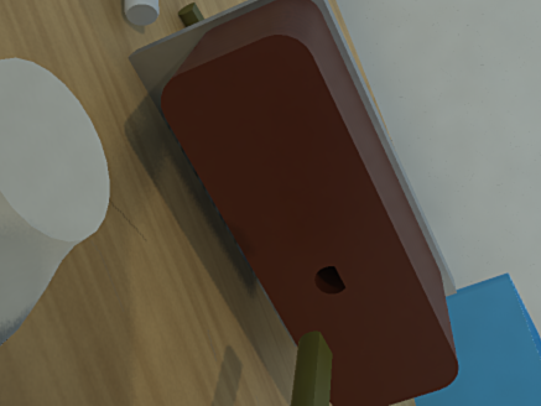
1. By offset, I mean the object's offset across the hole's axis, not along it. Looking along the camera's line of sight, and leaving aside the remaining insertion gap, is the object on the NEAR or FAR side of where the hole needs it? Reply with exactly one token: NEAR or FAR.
FAR
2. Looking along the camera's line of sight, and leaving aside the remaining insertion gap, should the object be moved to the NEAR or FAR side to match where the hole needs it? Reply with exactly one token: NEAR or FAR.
NEAR
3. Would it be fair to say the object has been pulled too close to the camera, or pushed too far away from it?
pushed
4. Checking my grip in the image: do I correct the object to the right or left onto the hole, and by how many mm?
Right, 2.2 mm
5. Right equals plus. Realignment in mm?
2.2 mm
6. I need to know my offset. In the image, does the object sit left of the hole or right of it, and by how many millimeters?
Left of it, 2.2 mm
